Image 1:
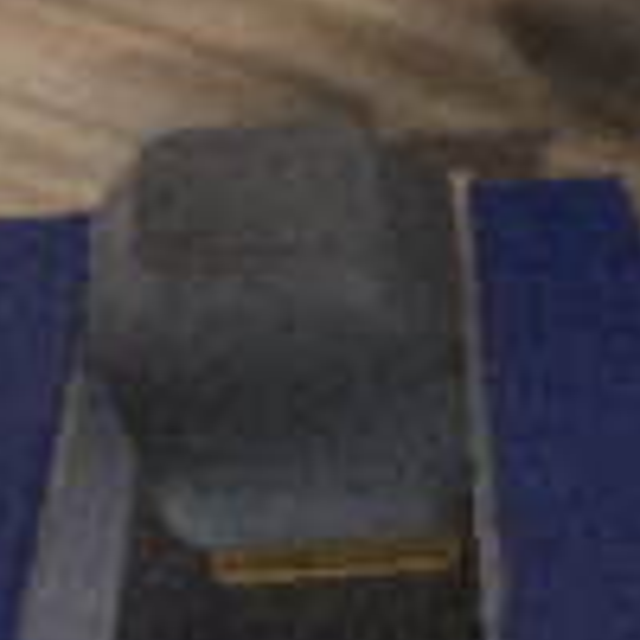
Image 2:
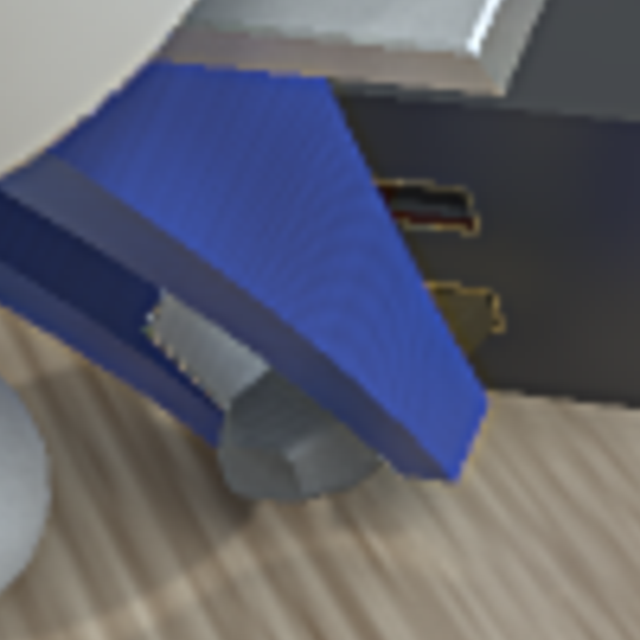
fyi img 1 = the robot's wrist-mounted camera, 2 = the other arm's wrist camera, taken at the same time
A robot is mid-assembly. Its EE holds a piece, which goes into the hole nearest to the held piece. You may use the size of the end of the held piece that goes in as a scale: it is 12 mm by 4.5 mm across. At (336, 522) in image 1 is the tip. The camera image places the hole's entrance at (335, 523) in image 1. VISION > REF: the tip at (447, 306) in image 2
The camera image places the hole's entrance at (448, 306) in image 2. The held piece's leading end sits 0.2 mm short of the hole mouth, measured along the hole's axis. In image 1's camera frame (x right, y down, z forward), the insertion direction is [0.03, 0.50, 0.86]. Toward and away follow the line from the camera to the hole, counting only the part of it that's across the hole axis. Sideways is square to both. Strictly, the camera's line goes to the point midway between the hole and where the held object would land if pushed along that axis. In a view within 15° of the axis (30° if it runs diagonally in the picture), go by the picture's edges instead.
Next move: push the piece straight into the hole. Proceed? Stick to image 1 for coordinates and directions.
Yes. It's lined up and straight, so slide it straight in.
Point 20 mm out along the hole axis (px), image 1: (298, 376)
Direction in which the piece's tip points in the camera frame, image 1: [0.03, 0.50, 0.86]
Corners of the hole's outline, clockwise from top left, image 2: (396, 282), (491, 293), (500, 330), (406, 318)
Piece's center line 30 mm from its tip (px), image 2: (297, 440)
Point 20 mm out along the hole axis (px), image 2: (351, 393)
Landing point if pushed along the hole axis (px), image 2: (448, 306)
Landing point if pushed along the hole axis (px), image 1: (336, 523)
